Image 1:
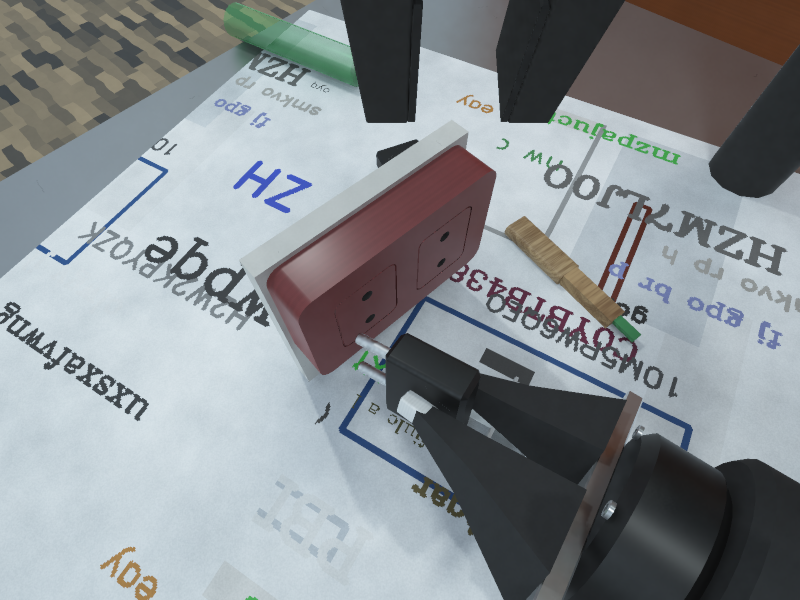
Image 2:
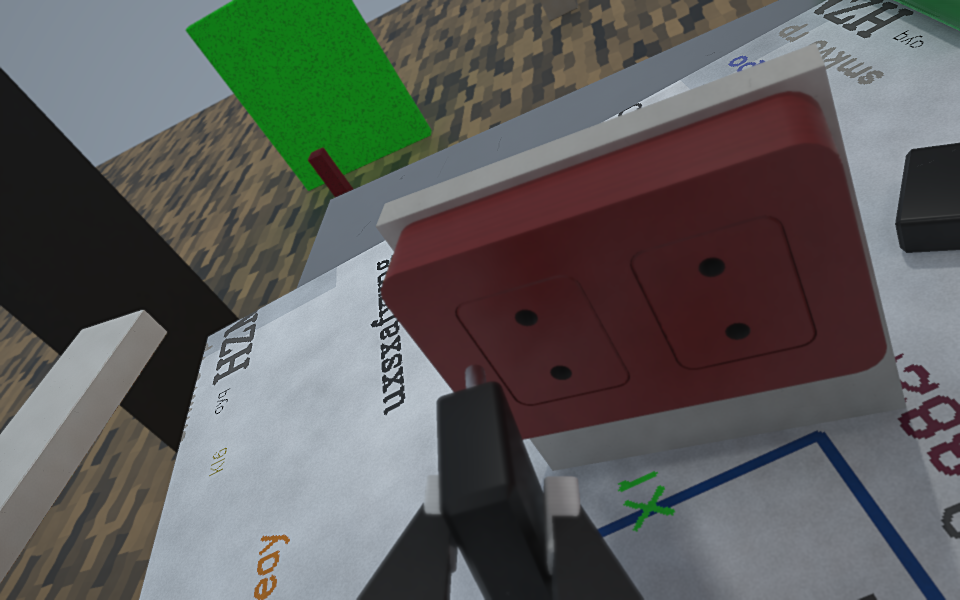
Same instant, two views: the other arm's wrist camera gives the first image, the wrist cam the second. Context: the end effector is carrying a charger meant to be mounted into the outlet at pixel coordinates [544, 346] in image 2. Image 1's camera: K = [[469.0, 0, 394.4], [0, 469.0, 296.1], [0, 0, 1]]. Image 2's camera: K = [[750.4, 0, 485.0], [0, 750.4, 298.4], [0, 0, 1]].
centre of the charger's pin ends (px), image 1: [358, 351]
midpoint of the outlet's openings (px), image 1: [368, 307]
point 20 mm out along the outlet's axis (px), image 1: [402, 342]
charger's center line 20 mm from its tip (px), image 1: [403, 376]
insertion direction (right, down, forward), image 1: [-0.66, -0.65, 0.37]
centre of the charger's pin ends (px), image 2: [487, 402]
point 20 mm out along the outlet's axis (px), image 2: [536, 415]
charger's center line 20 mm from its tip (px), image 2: [495, 465]
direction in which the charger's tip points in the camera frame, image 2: [-0.07, -0.52, 0.85]
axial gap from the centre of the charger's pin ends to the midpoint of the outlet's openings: 10.8 mm
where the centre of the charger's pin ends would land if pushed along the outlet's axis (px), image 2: [494, 367]
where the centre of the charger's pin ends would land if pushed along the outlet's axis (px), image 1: [341, 332]

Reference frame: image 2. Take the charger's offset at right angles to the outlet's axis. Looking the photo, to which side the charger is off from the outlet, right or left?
Left

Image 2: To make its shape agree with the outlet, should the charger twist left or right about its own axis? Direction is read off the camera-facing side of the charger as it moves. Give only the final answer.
left

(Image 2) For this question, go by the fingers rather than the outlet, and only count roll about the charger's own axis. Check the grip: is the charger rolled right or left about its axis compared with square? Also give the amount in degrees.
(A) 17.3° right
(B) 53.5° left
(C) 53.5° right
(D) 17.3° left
D

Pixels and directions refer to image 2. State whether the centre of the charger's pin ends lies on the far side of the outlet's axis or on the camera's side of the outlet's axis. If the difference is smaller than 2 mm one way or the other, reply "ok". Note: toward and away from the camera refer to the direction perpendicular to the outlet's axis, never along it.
far side

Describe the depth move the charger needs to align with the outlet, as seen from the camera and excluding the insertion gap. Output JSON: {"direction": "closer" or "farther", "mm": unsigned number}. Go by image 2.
{"direction": "closer", "mm": 9.7}

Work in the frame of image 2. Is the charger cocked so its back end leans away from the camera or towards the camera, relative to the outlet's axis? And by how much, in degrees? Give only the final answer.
12.7° towards

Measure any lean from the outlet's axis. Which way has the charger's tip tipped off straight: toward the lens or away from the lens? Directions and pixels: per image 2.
Away from the lens, by 12.7°.

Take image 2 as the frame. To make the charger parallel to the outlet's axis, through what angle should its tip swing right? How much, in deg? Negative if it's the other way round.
11.2

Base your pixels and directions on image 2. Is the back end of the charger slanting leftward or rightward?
It slants rightward.
